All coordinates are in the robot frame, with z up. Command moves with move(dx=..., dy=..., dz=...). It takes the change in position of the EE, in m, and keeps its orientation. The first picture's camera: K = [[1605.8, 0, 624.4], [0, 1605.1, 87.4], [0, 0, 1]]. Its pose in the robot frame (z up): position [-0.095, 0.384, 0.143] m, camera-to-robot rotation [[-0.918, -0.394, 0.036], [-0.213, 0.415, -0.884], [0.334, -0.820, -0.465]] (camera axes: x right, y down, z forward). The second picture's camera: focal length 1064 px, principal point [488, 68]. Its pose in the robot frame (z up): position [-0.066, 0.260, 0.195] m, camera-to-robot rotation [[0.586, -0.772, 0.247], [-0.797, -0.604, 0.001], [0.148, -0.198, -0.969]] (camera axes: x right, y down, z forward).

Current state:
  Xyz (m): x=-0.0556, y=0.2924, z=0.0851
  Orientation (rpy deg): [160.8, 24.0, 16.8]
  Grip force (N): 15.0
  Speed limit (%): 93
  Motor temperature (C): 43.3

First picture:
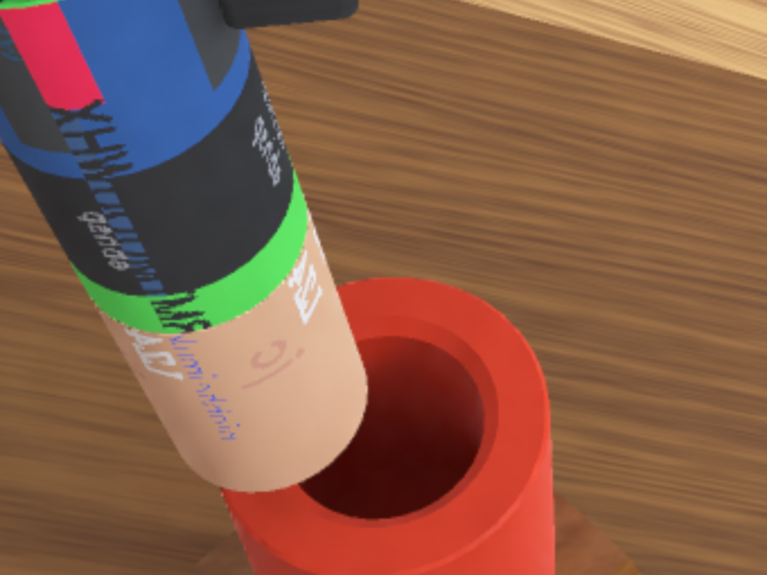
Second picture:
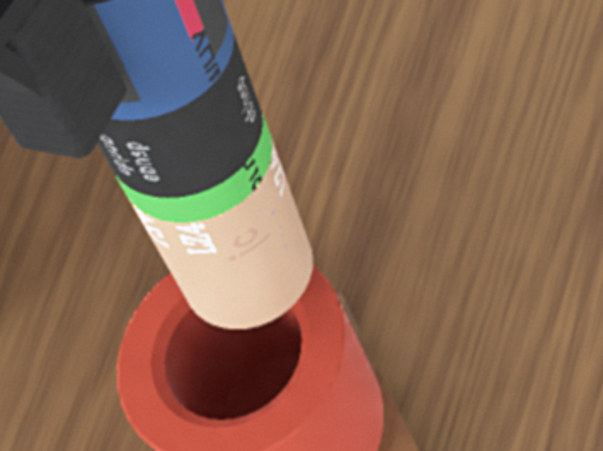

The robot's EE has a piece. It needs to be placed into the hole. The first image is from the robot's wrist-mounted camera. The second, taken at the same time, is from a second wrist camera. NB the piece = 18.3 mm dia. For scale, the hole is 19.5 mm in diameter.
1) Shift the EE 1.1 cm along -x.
move(dx=-0.0110, dy=0.0000, dz=0.0000)
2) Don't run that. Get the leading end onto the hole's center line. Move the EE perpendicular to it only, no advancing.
move(dx=-0.0089, dy=-0.0029, dz=0.0034)
